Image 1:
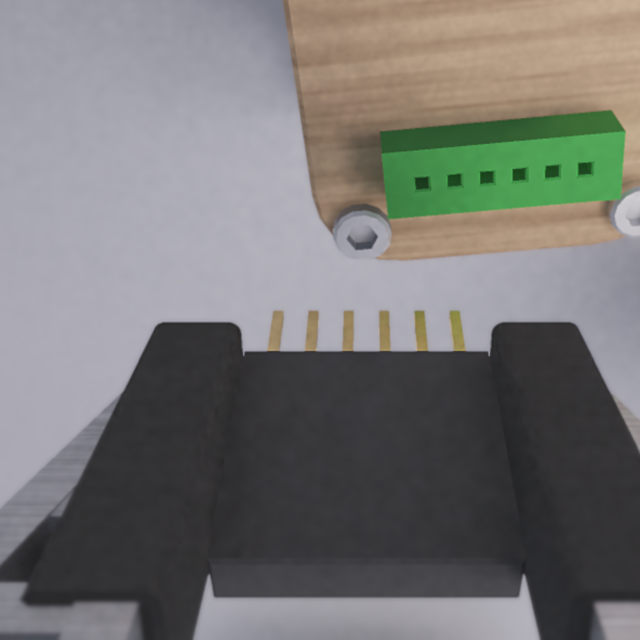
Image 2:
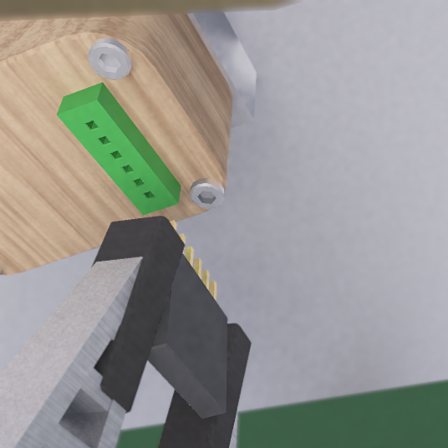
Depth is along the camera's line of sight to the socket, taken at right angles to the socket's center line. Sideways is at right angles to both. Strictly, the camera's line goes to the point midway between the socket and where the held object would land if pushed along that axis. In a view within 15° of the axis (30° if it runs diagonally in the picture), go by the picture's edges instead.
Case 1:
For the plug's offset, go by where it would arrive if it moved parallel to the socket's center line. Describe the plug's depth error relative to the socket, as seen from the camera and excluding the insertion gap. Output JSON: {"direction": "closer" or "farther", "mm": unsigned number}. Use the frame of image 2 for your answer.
{"direction": "farther", "mm": 7.5}

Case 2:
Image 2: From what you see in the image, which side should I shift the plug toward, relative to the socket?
The left

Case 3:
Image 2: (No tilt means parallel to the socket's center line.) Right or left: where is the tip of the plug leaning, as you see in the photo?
left

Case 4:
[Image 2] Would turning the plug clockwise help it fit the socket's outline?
No.

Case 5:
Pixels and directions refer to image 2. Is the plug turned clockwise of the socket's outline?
Yes.
